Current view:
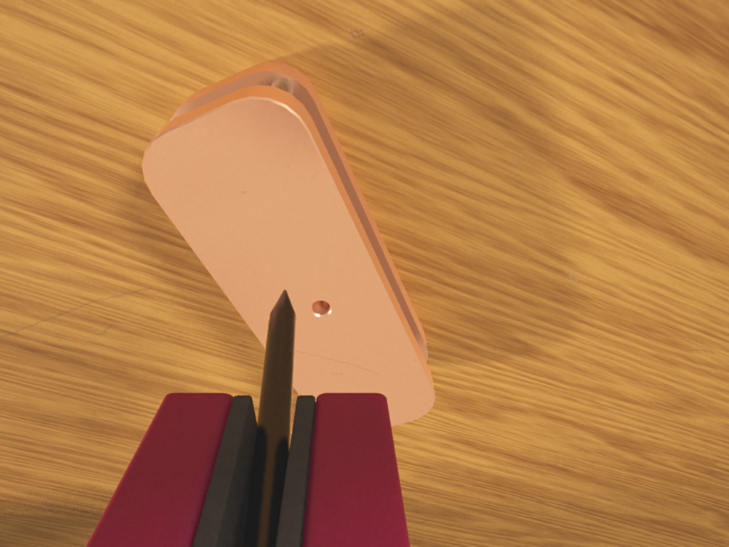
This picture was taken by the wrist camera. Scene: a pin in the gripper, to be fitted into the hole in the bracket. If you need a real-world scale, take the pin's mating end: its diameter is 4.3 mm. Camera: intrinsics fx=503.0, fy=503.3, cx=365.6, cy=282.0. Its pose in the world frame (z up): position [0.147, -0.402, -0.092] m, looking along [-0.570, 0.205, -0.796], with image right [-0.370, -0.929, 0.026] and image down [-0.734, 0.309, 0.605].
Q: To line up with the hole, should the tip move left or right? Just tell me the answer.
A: right
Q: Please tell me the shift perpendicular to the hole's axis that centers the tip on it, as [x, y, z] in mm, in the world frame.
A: [-30.0, 8.9, 0.0]
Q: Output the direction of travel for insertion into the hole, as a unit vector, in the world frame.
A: [0.00, 0.00, -1.00]
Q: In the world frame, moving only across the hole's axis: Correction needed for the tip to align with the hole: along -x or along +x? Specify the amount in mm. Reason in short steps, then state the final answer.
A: Move right ≈ 7.5 mm, along [-0.51, -0.86, 0.00]
Move to the far side ≈ 30.4 mm, along [-0.86, 0.51, 0.00]
x: 7.5 × -0.51 + 30.4 × -0.86 = -30.0 mm
=> -x, 30.0 mm
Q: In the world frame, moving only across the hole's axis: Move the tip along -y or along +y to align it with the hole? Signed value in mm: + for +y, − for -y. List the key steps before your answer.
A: Move right ≈ 7.5 mm, along [-0.51, -0.86, 0.00]
Move to the far side ≈ 30.4 mm, along [-0.86, 0.51, 0.00]
y: 7.5 × -0.86 + 30.4 × 0.51 = 9.1 mm
=> 9.1
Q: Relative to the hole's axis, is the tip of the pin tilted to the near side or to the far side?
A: near side
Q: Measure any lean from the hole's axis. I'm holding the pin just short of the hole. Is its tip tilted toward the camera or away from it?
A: Toward the camera.
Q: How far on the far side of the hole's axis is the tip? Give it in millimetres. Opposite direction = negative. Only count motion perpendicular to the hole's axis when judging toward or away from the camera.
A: -30.4
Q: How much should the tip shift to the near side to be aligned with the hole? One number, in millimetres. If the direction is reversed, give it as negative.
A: -30.4
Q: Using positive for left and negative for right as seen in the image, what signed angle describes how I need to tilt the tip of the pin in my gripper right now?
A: -3°
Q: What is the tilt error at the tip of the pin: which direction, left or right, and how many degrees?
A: Left, 3°
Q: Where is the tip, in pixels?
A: (284, 291)
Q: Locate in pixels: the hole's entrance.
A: (321, 308)
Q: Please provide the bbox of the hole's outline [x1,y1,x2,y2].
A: [311, 301, 330, 315]
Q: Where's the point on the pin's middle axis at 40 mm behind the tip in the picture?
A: (264, 538)
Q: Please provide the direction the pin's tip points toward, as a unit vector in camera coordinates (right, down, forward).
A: [-0.07, -0.64, 0.77]
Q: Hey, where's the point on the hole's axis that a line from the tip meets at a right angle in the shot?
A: (313, 411)
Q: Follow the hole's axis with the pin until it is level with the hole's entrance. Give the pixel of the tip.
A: (300, 199)
